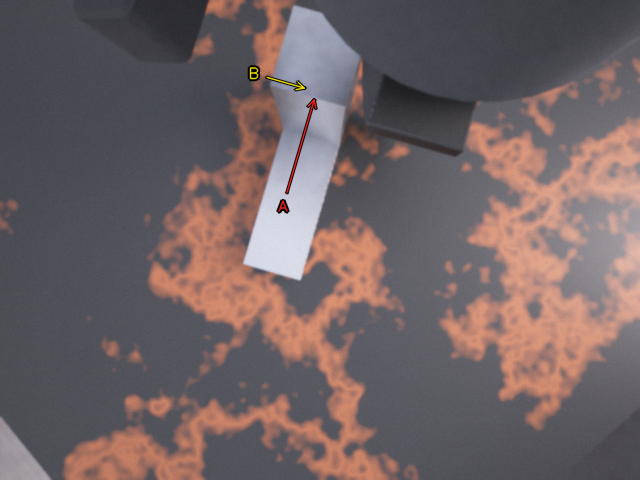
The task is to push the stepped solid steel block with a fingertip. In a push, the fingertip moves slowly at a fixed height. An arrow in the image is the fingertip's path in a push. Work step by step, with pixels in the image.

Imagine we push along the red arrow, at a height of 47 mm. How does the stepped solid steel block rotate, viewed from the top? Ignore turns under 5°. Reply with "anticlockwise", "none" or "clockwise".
Center of mass: [311, 124]
Path: [286, 192] to [314, 99]
Looking along the push, its line passes 1 mm right of the center of mass.
That leaves almost no lever to turn it.
Answer: none
